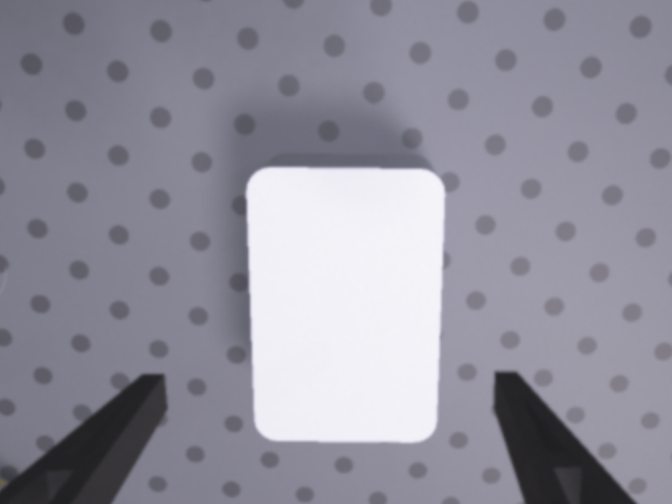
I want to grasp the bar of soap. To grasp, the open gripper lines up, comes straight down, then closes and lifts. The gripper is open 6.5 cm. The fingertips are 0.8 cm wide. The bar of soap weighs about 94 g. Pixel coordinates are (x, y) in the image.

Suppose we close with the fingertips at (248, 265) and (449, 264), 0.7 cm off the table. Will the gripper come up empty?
No
